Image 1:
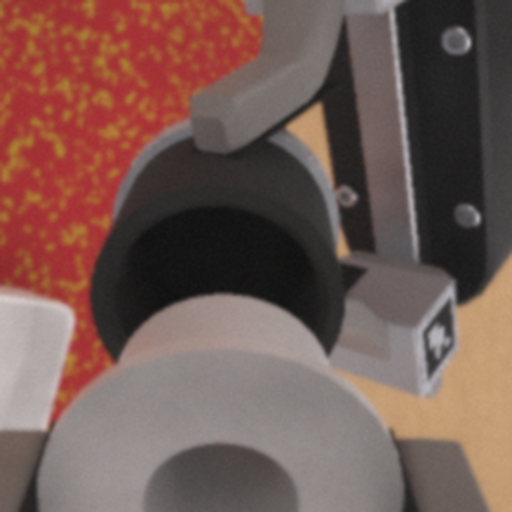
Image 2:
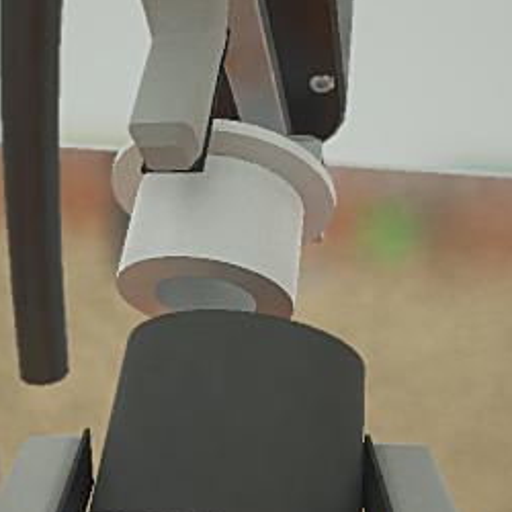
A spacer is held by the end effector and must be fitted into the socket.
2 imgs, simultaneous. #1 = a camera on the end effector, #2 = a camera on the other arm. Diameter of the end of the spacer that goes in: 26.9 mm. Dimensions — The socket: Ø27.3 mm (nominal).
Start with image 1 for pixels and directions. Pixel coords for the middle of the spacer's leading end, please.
(223, 391)
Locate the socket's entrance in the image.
(216, 305)
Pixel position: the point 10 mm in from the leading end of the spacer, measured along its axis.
(222, 444)
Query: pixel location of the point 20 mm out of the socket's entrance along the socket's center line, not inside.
(205, 397)
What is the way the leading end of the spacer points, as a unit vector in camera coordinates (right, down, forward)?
[0.00, -0.37, 0.93]
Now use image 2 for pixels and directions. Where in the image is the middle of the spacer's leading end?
(204, 299)
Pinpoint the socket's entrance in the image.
(244, 362)
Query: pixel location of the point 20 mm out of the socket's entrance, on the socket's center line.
(259, 243)
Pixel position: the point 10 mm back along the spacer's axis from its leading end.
(214, 242)
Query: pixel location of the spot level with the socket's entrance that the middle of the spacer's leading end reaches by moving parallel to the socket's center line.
(194, 356)
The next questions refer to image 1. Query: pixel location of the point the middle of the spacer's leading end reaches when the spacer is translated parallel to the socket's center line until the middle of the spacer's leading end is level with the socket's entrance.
(227, 351)
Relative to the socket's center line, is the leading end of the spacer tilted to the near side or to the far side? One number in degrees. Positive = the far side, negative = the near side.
1
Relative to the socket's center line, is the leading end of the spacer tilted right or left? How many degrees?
2° left
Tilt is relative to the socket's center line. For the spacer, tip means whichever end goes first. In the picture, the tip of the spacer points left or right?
left
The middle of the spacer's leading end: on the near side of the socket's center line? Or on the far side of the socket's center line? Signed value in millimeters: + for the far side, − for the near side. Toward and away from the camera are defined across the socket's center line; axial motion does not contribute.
7
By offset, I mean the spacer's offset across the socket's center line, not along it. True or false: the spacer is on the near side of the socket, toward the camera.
False
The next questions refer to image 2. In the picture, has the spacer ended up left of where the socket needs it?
Yes
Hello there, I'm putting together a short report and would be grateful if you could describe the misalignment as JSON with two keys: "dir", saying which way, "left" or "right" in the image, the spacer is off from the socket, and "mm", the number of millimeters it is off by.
{"dir": "left", "mm": 7}
